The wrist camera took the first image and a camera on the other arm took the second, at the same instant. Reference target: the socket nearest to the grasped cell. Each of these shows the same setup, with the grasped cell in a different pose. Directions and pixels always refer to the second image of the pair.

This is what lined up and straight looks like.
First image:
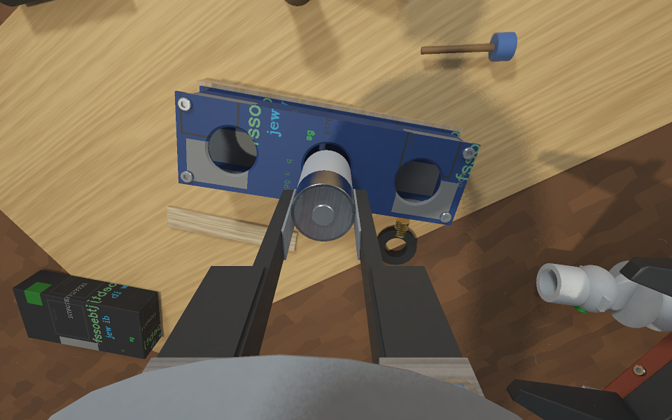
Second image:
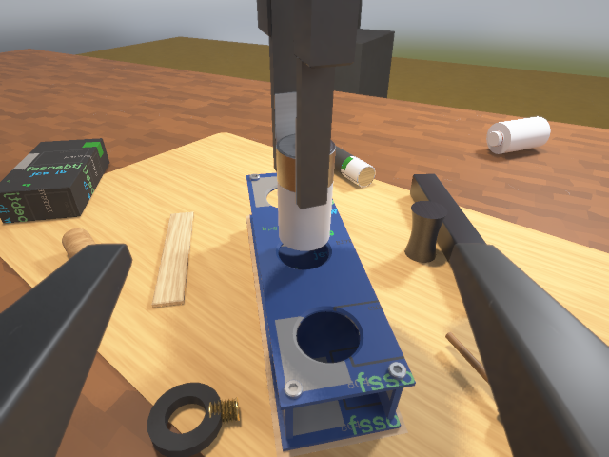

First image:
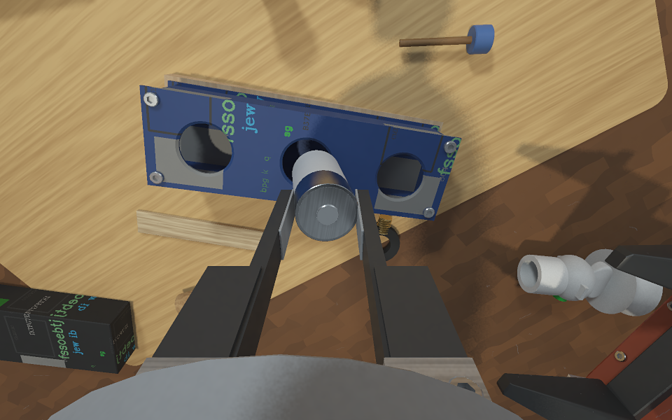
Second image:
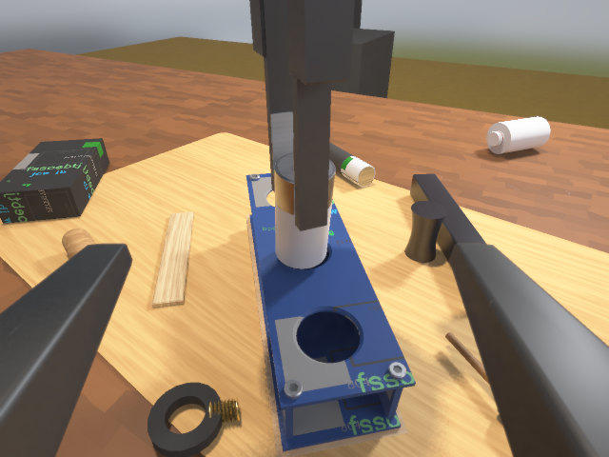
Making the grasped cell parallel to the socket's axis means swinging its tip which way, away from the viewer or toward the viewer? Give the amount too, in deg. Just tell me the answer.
4° toward
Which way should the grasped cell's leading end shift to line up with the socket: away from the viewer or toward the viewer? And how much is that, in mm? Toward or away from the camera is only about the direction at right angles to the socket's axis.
6.0 mm away
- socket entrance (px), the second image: (303, 250)
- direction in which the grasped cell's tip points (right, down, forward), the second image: [-0.05, 0.75, 0.66]
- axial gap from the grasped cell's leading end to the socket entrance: 5.2 mm

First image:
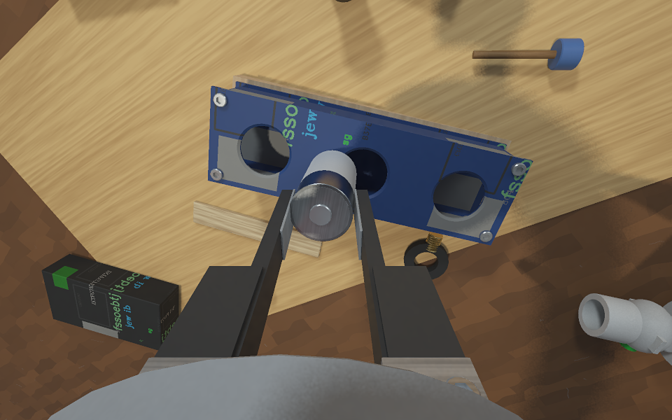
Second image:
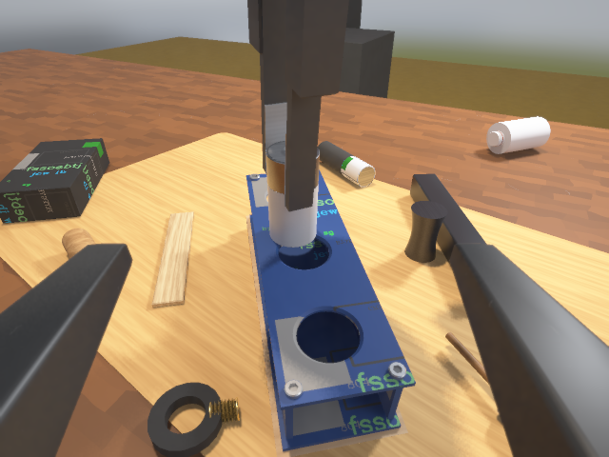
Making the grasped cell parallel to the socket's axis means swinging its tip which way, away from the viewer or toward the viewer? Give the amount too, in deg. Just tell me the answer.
0°
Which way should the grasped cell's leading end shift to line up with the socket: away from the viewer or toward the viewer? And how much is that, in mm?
14.8 mm toward
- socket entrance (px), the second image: (303, 250)
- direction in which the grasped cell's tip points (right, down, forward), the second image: [-0.02, 0.79, 0.61]
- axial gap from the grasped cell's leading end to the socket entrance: 0.2 mm

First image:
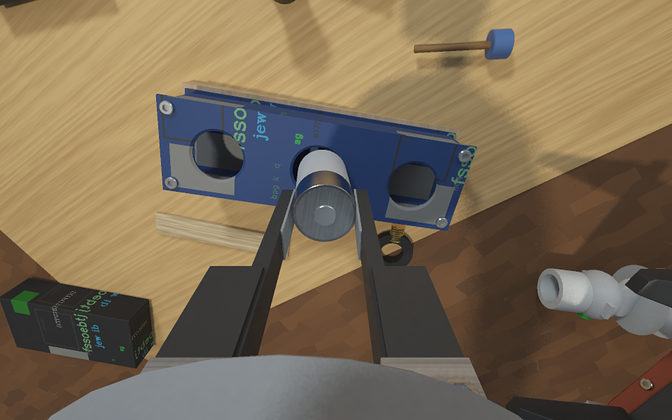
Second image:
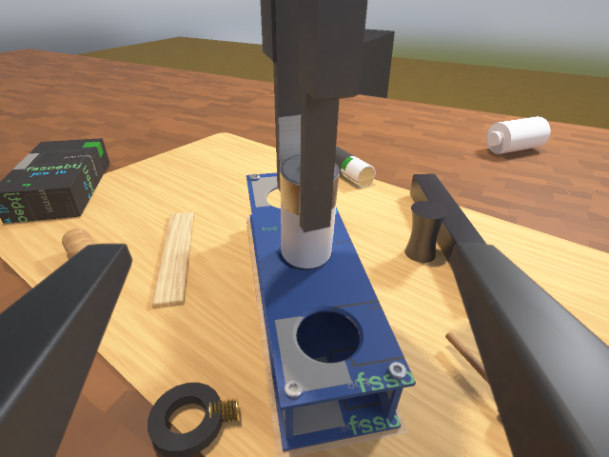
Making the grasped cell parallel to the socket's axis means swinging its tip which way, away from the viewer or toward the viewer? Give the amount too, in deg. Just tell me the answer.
4° toward
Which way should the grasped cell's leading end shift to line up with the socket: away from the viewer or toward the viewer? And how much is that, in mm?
2.7 mm away
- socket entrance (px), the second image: (303, 250)
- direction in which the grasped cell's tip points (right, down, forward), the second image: [-0.03, 0.75, 0.66]
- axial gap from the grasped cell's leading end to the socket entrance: 2.3 mm
